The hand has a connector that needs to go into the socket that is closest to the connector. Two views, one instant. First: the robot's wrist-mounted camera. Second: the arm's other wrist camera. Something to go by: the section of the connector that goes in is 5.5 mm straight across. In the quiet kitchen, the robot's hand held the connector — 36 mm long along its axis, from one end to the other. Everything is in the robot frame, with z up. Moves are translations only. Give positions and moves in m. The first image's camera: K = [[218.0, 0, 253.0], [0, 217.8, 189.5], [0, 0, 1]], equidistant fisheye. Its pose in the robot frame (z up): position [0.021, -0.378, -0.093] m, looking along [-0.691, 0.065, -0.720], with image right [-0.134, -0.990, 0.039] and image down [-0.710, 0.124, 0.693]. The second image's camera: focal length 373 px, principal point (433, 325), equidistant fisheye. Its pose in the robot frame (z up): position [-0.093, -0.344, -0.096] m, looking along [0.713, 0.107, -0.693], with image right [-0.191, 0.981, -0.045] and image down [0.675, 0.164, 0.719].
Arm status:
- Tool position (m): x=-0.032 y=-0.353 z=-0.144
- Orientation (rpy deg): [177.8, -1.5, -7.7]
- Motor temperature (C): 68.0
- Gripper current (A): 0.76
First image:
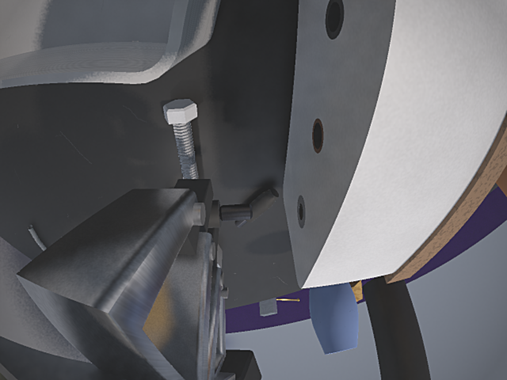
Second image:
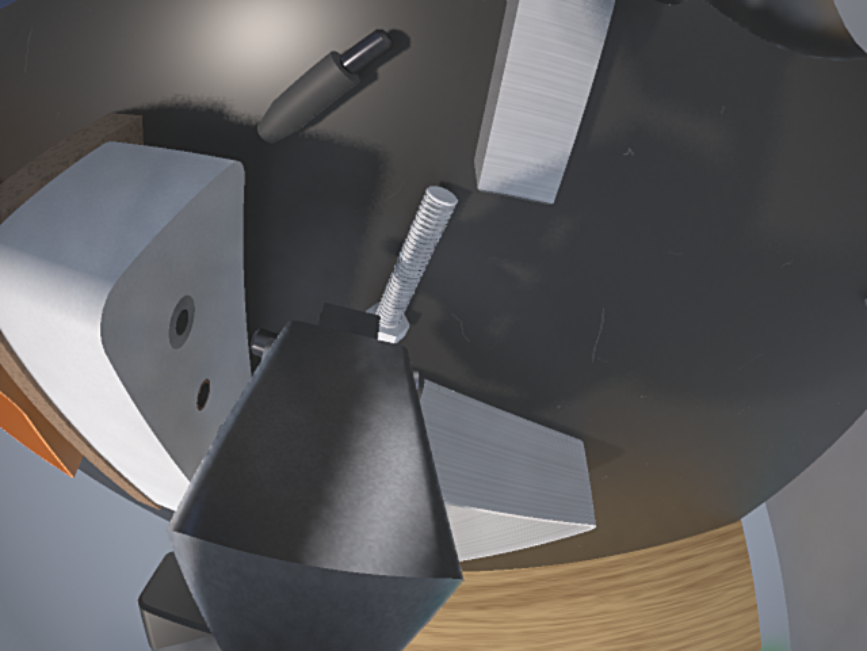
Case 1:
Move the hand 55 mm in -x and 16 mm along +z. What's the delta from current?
x=-0.055 y=0.000 z=0.016

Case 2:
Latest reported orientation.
[177.8, -1.5, -7.7]
